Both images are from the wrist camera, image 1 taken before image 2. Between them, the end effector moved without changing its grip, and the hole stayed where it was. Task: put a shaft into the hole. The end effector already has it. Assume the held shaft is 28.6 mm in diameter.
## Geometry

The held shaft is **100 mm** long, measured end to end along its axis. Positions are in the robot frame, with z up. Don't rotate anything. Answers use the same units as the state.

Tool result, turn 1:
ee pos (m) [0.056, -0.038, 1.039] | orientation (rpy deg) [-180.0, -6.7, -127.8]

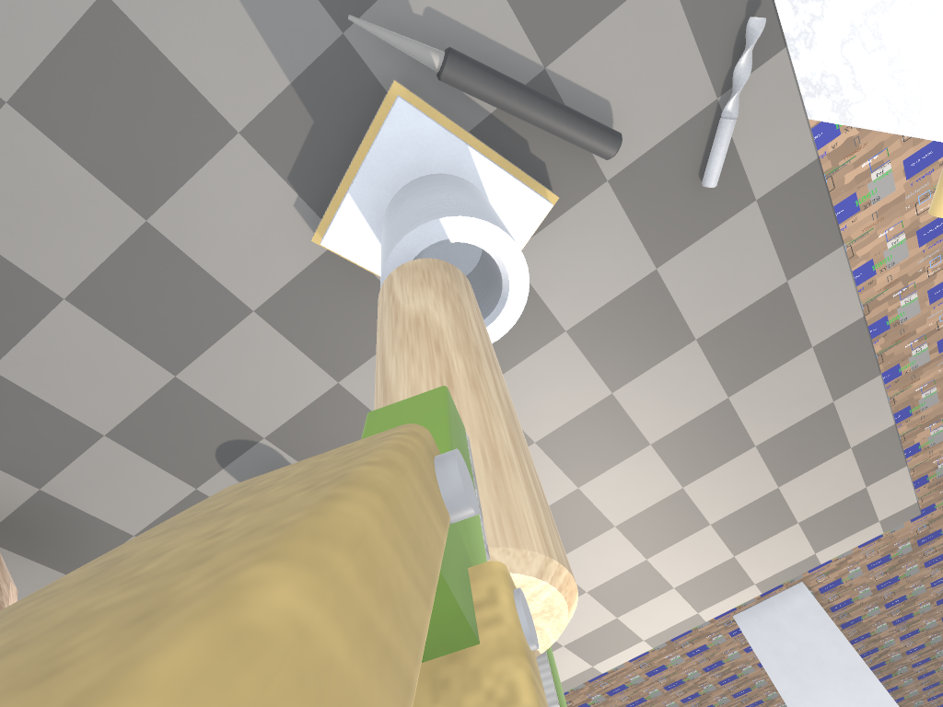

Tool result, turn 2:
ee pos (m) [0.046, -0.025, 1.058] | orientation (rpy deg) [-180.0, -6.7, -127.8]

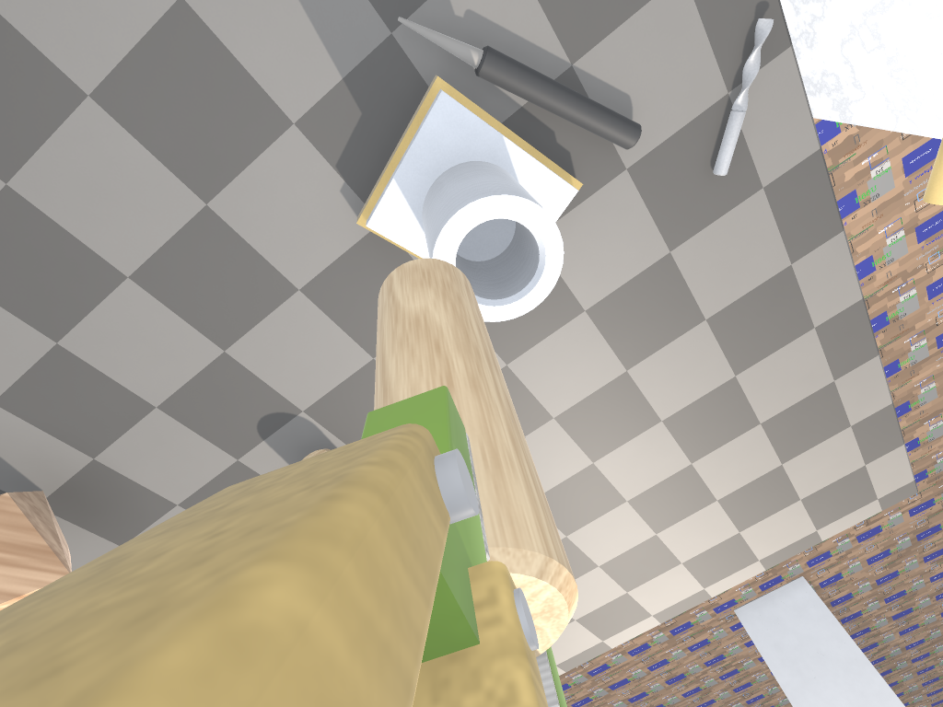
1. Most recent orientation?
[-180.0, -6.7, -127.8]

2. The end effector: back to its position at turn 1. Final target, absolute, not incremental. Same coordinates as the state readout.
[0.056, -0.038, 1.039]
